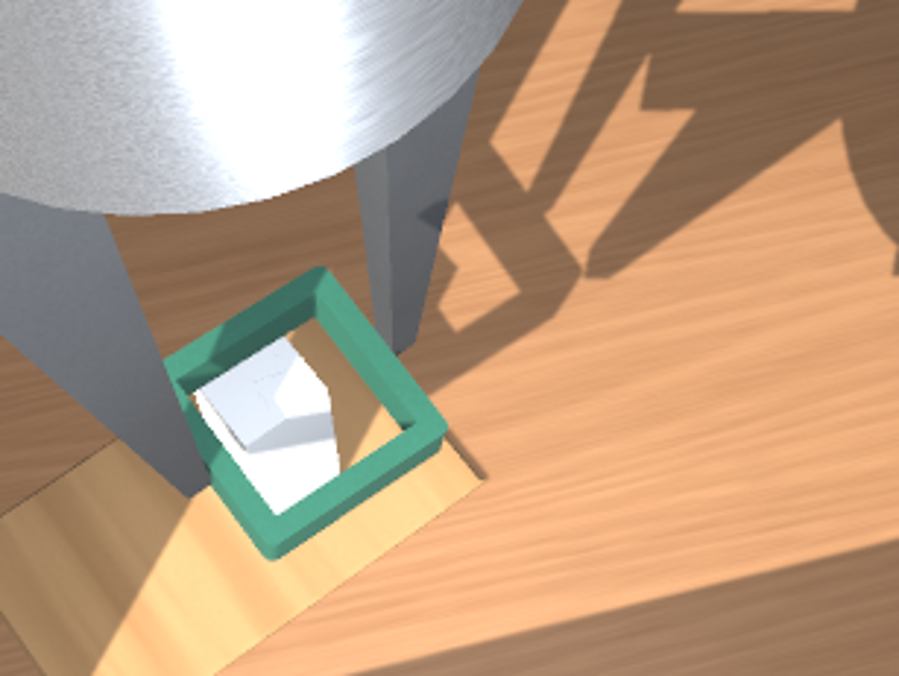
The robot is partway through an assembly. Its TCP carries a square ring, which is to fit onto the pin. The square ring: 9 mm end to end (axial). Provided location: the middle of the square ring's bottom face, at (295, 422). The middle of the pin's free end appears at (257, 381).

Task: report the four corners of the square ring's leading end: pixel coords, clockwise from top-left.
(144, 396), (319, 287), (445, 448), (269, 566)
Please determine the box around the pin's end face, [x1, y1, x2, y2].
[187, 318, 327, 446]
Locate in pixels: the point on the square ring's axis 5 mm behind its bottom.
(296, 410)
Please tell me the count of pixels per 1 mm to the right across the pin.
6.1
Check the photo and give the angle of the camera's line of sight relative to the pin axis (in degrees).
26 degrees
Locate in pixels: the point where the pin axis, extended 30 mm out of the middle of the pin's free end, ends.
(234, 291)
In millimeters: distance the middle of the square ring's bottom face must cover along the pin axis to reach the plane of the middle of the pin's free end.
2.9 mm
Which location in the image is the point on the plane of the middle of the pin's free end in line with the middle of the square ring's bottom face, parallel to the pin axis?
(297, 429)
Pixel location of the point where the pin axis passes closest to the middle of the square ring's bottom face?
(255, 373)
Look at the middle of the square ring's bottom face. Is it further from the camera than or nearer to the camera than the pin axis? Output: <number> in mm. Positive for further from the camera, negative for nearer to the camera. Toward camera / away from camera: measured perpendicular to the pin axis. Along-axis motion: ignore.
-10.0
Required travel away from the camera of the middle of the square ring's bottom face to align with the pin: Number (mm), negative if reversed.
10.0
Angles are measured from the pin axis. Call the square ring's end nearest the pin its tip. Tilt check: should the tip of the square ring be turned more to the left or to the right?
right
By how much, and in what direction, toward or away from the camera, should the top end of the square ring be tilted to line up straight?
3° away from the camera
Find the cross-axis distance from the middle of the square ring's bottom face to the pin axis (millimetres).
11.0 mm
